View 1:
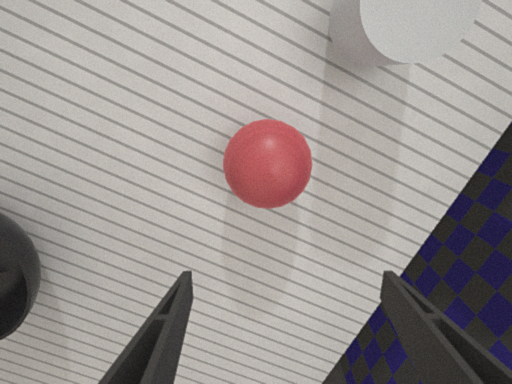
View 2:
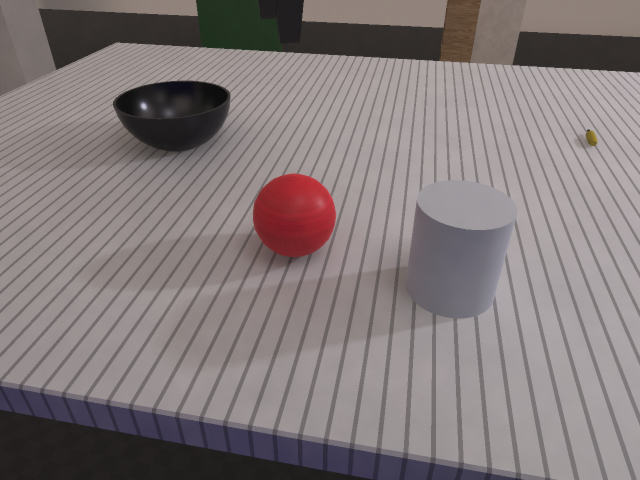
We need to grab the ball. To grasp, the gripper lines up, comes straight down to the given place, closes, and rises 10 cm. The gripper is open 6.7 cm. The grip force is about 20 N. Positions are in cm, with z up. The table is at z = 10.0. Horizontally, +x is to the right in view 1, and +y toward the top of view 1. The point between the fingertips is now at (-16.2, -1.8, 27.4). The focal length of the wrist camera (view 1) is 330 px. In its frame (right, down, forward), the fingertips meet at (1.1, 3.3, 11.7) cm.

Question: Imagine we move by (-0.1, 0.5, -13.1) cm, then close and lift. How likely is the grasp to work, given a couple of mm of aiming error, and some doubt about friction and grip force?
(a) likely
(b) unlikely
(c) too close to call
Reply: c
